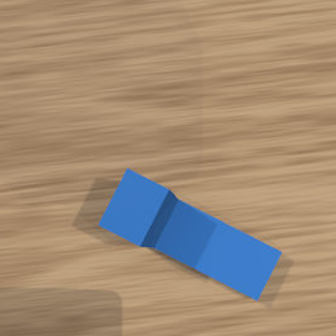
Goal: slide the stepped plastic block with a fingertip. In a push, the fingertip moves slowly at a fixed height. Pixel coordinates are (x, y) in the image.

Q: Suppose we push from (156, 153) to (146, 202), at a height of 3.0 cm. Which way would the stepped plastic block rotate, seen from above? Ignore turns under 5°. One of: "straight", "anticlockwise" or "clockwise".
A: anticlockwise
